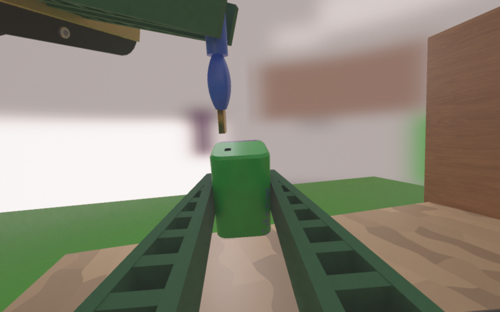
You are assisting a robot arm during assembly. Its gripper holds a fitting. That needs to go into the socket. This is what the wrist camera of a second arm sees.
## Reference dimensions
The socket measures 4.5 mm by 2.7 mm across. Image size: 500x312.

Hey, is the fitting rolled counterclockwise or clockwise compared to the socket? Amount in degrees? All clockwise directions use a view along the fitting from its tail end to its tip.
Unclear from this view: probably between 41 degrees clockwise and 3 degrees counterclockwise. A closer look or another angle would help.
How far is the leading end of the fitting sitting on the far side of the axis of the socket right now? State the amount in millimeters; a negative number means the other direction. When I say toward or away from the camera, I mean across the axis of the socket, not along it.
-1.8
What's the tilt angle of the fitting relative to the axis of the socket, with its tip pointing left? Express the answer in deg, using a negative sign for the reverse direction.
0
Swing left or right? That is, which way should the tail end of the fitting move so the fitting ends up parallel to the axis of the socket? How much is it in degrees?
0 degrees
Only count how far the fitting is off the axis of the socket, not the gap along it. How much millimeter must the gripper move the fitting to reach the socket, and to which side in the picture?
1.4 mm to the right
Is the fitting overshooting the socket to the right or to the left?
left
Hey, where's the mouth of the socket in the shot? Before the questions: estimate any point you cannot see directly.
(227, 149)
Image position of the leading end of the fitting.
(223, 132)
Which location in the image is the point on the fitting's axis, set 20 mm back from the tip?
(219, 80)
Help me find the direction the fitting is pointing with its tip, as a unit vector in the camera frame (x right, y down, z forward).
[0.04, 0.96, 0.28]
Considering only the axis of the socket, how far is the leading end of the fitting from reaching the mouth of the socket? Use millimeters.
7.6 mm
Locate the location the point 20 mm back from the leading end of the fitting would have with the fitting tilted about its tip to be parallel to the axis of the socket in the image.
(219, 80)
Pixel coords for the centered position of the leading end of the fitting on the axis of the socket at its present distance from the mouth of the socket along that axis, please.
(226, 131)
